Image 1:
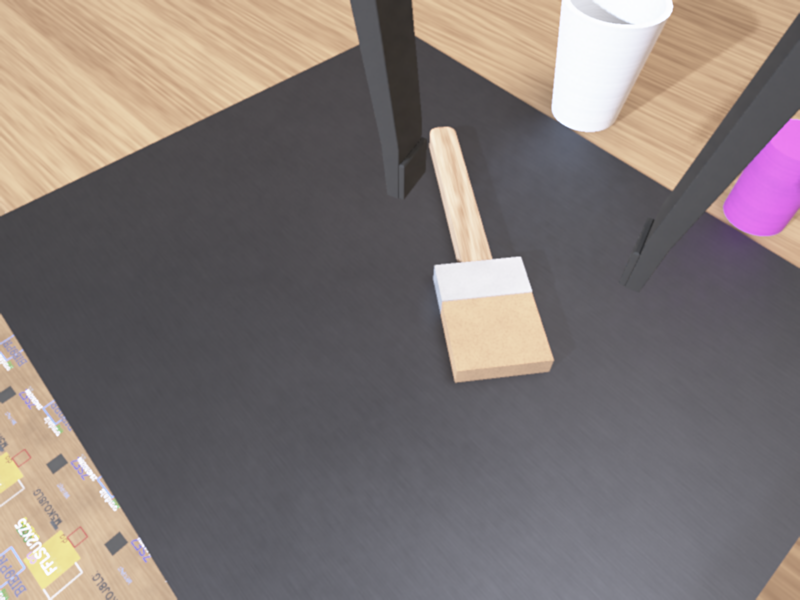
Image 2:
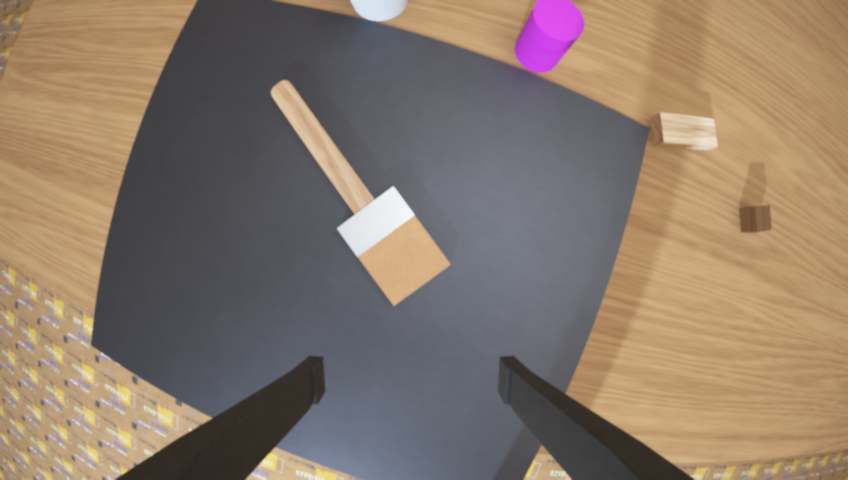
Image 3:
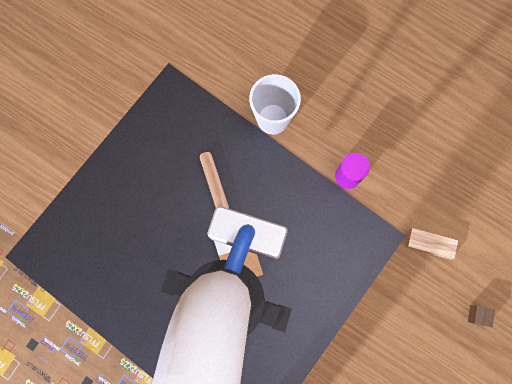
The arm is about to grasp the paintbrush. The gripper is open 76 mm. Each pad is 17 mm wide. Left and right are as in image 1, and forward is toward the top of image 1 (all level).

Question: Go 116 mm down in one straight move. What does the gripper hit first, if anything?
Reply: Nothing
